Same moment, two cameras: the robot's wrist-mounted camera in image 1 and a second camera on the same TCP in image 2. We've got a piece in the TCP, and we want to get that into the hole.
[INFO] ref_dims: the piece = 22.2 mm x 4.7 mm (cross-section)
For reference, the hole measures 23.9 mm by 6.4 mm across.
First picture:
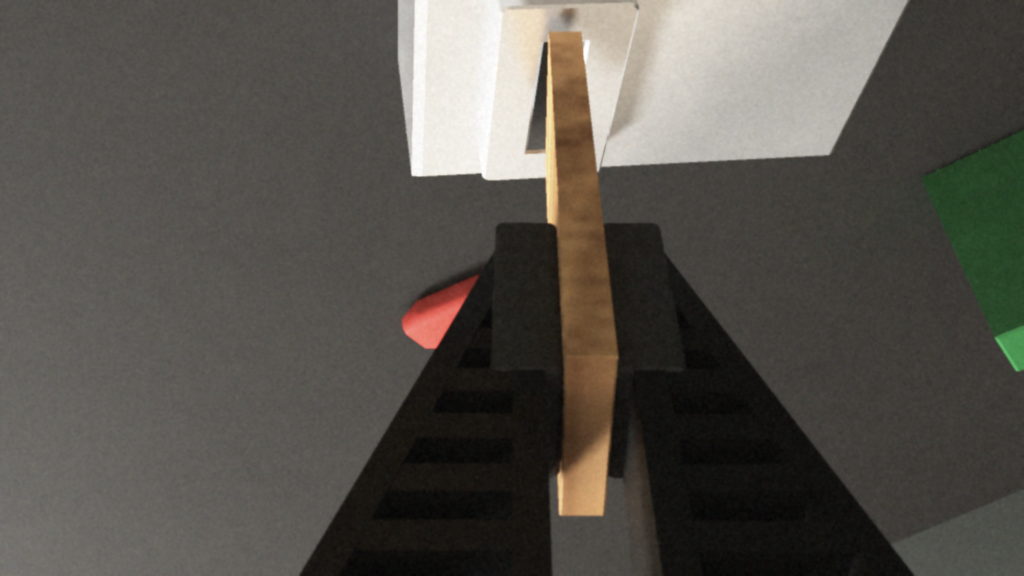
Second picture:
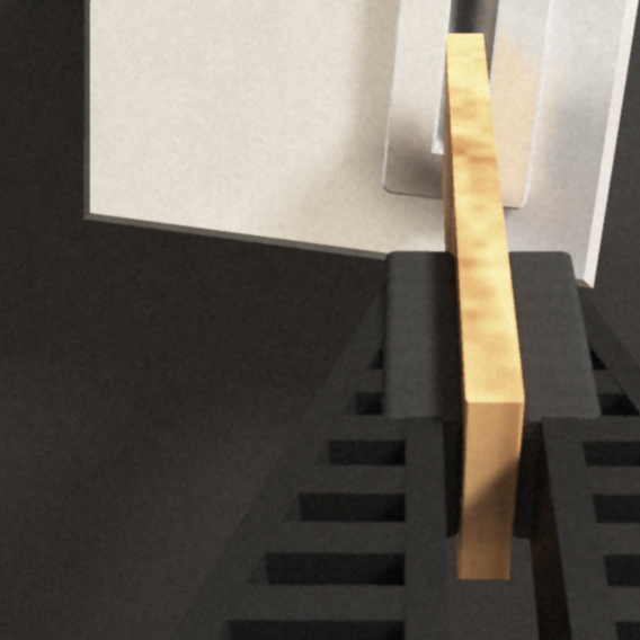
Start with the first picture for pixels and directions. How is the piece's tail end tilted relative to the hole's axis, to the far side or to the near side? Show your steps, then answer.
If it were straight, the piece would be seen about 47° from end-on
It's seen about 28° from end-on
Its tail end leans 47 - 28 = 19° to the near side, so its tip points to the far side
Answer: Near side
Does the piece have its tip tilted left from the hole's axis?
No
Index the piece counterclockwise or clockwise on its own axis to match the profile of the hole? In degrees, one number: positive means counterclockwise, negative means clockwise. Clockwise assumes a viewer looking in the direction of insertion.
-4
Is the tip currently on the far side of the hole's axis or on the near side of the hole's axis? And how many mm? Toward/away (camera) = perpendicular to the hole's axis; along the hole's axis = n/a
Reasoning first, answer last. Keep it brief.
Tip at [562, 99], hole at [555, 100]
Gap along the axis ≈ 5.0 mm
Pushed straight in, it lands at [557, 76]
Its miss has a component of 23.2 px to the near side
Scale that way ≈ 4.47 px/mm
Offset = 23.2 / 4.47 = 5.2 mm
Answer: Near side, 5.2 mm
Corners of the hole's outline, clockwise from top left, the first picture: [544, 44], [586, 42], [565, 150], [527, 152]
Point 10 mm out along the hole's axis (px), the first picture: [566, 148]
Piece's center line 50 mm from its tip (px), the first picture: [577, 308]
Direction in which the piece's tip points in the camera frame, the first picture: [0.00, -0.61, 0.79]
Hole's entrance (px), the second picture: [467, 66]
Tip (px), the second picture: [461, 111]
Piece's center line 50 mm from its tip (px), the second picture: [478, 346]
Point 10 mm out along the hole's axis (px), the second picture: [459, 75]
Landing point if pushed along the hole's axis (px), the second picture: [465, 105]
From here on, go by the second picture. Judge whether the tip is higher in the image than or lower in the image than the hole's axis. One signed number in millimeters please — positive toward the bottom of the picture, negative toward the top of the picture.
5.3
